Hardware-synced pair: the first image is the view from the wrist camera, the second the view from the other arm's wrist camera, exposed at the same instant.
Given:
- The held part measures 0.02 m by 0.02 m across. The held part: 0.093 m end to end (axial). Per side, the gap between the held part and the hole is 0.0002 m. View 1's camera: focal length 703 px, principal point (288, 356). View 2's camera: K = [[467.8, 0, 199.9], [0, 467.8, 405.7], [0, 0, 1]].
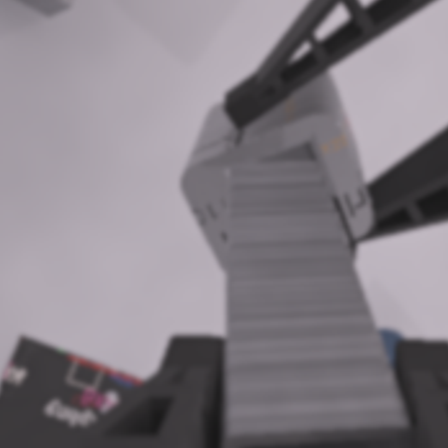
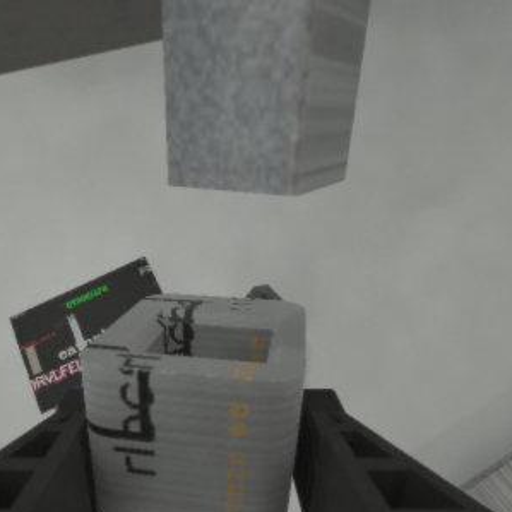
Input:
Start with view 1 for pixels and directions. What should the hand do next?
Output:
Tilt the held part's back end 4° left and 2° away from the camera, pivoting on its leading end. Twist it 21° counterclockwise, as seen from its back end. Move the held part 0.25 cm right and 0.61 cm away from the camera. Then slide it straight in.
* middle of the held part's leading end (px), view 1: (275, 206)
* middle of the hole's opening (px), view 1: (286, 194)
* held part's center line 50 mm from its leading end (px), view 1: (291, 314)
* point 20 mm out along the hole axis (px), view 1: (285, 226)
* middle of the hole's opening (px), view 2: (211, 332)
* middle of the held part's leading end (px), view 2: (259, 182)
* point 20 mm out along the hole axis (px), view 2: (214, 207)
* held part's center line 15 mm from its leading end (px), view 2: (266, 55)
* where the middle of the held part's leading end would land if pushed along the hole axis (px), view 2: (249, 335)
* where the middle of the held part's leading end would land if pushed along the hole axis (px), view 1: (278, 170)
